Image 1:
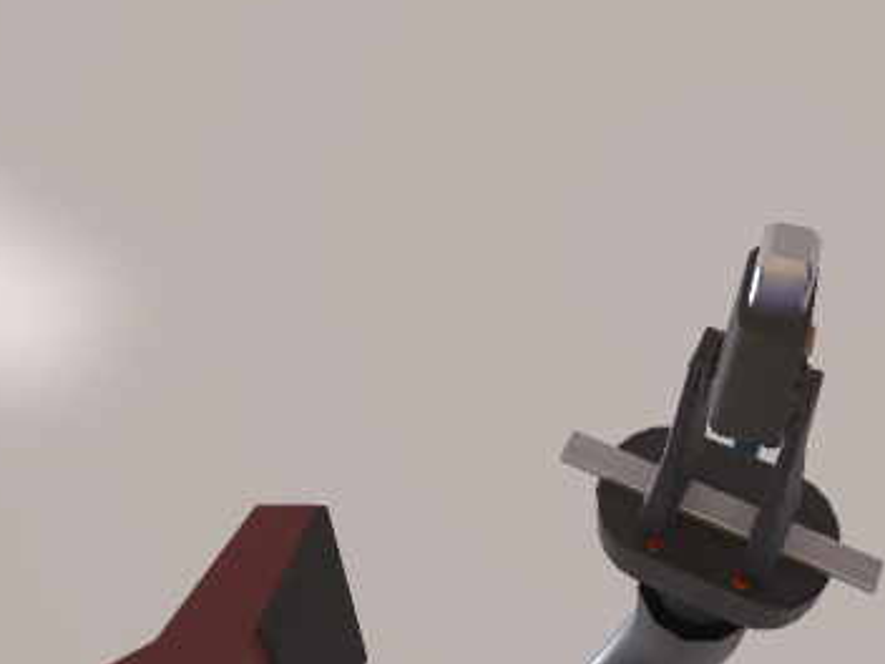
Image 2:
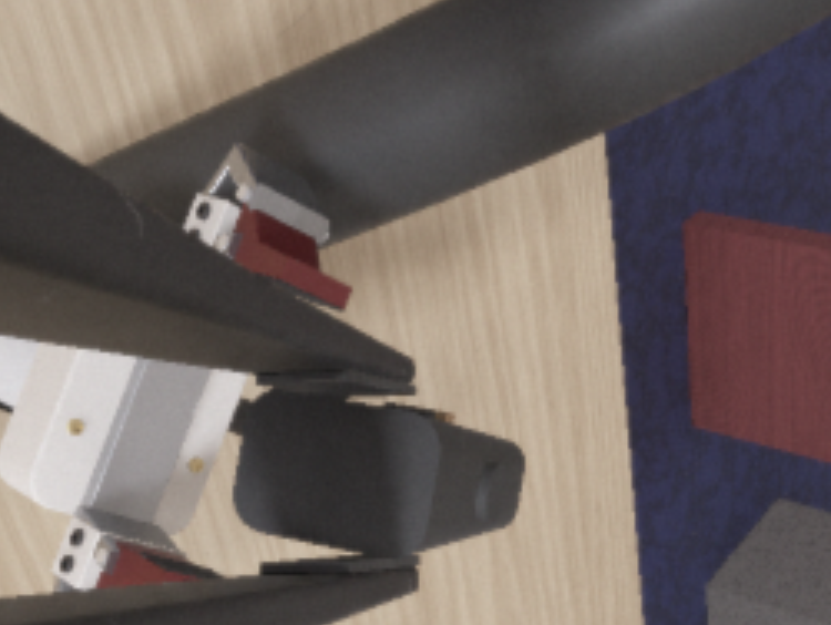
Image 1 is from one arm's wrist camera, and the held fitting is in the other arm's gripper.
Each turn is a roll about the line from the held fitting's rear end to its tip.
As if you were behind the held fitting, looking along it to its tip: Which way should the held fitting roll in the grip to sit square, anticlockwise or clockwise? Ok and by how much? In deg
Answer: Anticlockwise, 12 degrees
